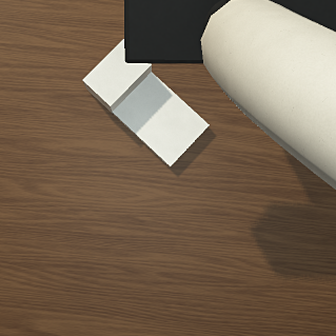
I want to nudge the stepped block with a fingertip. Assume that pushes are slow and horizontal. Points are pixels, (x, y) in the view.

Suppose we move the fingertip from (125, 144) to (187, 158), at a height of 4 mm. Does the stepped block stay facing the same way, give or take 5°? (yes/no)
no
